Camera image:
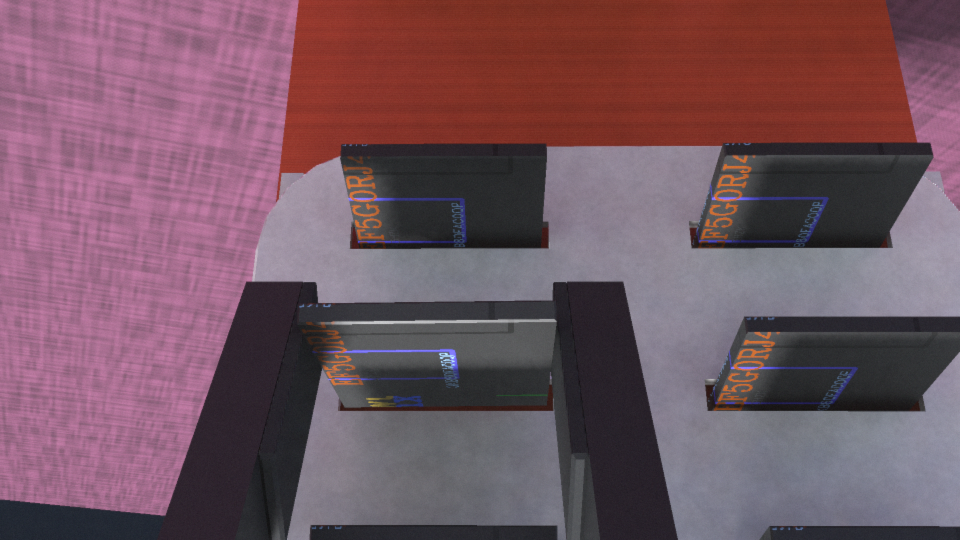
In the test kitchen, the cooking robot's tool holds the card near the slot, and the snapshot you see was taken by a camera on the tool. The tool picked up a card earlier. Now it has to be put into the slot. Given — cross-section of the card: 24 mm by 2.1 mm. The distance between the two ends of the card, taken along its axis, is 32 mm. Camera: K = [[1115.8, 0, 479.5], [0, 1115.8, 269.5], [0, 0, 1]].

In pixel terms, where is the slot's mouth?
[446, 394]
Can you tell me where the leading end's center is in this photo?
[445, 398]
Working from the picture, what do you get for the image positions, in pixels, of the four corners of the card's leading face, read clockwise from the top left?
[345, 390], [546, 388], [546, 405], [344, 407]
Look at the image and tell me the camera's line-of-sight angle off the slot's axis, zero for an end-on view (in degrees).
23
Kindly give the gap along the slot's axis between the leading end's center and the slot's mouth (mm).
2
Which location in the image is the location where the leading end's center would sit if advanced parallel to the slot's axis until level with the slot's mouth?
[446, 405]
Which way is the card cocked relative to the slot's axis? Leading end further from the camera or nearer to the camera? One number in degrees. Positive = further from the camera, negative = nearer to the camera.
8
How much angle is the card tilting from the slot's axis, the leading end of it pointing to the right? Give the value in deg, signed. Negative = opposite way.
2
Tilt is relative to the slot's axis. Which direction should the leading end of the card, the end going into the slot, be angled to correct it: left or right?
left
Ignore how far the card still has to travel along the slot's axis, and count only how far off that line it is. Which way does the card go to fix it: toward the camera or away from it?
Away from the camera, 1 mm.
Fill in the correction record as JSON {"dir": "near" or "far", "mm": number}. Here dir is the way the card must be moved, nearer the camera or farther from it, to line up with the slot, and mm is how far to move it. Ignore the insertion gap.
{"dir": "far", "mm": 1}
